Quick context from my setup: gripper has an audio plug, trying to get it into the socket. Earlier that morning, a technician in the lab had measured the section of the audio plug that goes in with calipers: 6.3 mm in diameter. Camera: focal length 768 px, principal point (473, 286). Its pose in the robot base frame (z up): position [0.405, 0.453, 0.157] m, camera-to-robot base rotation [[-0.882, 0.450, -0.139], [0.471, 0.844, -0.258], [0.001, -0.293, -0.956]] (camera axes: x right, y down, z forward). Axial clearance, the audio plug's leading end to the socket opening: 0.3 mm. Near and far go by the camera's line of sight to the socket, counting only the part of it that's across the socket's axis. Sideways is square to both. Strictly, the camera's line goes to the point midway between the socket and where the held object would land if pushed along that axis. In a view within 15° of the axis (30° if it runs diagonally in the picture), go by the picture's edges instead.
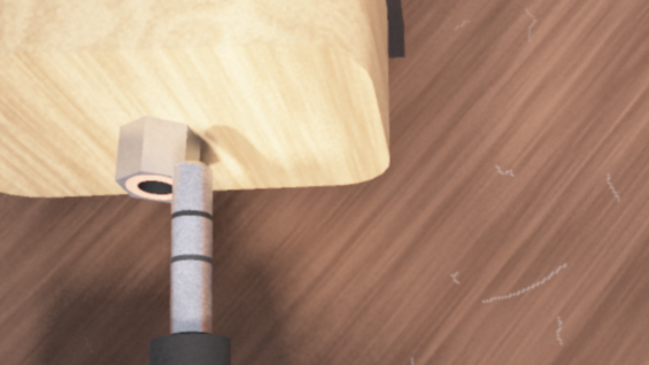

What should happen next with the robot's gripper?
Swing the audio plug's back end 3 degrees to the left and 2 degrees nearer to the camera, pivoting on its leading end. Move the audio plug 0.55 cm to the left and 1.14 cm further from the camera. Then slide it straight in.

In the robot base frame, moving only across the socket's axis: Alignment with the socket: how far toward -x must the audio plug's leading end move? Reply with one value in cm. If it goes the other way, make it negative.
-0.85

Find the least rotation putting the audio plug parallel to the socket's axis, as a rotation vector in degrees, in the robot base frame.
[3, -1, -2]

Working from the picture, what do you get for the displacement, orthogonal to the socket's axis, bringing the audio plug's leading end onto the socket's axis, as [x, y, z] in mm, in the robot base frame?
[8.5, -4.0, -8.5]

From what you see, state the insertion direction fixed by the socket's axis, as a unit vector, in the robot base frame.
[-0.43, -0.90, 0.00]

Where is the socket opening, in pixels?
(156, 187)

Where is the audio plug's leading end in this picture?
(192, 165)

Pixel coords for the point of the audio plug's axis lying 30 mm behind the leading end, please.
(191, 341)

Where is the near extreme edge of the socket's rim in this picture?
(157, 180)

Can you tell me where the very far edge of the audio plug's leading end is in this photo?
(192, 170)

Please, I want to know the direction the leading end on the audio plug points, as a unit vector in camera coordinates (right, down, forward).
[-0.08, -0.97, 0.24]

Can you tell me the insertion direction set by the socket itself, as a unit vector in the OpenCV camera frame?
[-0.05, -0.96, 0.29]

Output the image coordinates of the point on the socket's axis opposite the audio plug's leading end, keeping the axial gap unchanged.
(156, 189)

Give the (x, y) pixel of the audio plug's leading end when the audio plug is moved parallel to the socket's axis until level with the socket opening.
(192, 164)

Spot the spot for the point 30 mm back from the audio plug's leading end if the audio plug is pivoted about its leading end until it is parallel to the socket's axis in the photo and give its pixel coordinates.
(181, 339)
